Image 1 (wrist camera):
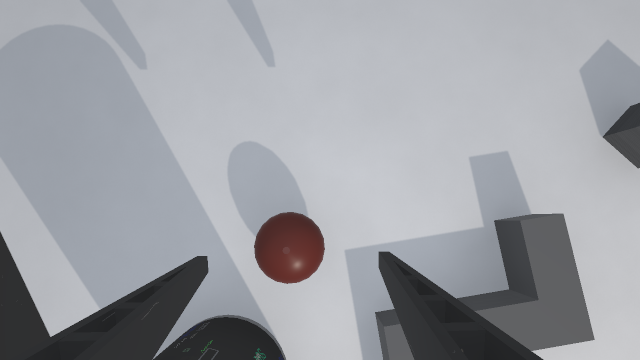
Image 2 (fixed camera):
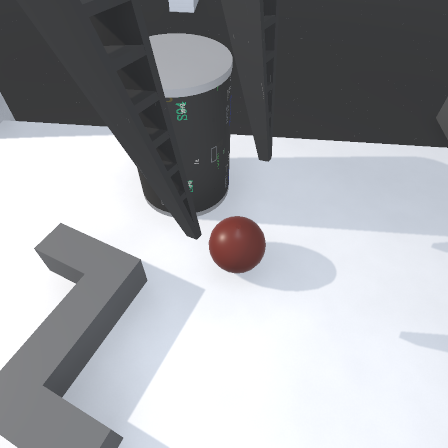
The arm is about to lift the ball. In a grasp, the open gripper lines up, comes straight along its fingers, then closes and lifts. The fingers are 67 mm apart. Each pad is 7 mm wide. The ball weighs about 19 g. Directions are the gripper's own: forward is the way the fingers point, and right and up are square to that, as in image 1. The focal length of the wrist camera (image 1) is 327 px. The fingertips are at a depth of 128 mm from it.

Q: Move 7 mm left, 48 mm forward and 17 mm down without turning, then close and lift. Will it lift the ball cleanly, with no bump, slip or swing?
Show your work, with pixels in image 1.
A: Open fingertips: (226, 259) and (349, 256)
Their height above the table: 23 mm
Way in: clear.
The fingers overlap it by 15 mm from their tips.
Width at the pads: 36 mm
Once gripped, the pads press on it about 15° from head-on.
Weight: about 19 g
Center of mass: (289, 247)
The pads can hold that.
Answer: Yes

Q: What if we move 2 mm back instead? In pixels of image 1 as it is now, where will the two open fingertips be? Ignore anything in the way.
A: (206, 265) and (379, 261)

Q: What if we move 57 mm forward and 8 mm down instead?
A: (241, 237) and (359, 235)

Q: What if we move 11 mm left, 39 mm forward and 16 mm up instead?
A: (209, 204) and (343, 200)

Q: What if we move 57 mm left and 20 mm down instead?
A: (68, 314) and (236, 310)
